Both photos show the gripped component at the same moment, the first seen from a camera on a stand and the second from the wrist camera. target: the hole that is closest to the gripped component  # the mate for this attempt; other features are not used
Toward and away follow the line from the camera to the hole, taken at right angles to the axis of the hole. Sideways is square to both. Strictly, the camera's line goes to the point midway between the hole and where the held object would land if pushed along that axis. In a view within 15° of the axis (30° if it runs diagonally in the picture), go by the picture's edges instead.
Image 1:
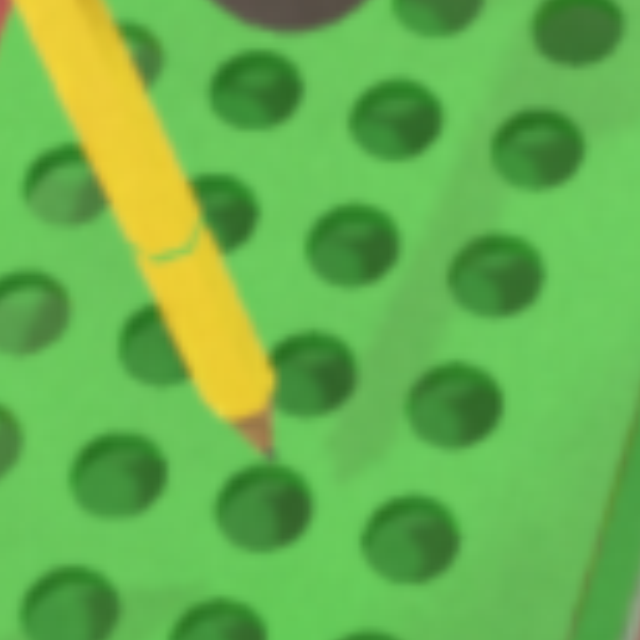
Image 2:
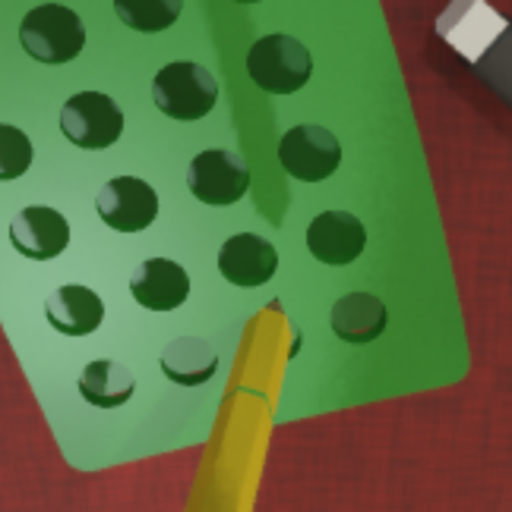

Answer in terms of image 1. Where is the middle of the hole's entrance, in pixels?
(264, 507)

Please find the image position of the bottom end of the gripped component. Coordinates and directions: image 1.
(271, 458)

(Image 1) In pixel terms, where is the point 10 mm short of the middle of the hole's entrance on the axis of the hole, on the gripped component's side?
(253, 463)

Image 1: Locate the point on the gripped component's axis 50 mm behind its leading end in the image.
(136, 165)

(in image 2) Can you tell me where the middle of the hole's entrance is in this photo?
(247, 260)

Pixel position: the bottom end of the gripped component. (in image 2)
(276, 299)

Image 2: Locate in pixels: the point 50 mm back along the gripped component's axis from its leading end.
(235, 451)

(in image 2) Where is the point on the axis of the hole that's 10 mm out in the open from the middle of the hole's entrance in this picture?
(252, 282)

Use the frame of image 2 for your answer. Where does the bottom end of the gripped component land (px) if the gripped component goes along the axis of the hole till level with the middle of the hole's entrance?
(266, 263)

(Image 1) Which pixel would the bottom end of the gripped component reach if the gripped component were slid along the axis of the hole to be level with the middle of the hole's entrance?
(287, 525)

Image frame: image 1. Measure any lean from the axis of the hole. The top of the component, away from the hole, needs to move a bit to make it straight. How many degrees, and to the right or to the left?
7° to the right

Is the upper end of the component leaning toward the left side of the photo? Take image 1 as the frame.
Yes

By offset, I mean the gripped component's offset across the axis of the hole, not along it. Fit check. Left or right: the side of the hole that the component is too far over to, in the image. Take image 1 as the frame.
Right

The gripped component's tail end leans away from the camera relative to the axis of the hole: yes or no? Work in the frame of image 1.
yes

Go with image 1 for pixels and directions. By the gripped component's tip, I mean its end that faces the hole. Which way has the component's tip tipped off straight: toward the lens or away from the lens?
Toward the lens, by 10°.

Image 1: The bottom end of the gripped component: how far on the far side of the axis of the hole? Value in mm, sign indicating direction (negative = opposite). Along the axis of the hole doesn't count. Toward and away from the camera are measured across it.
-3
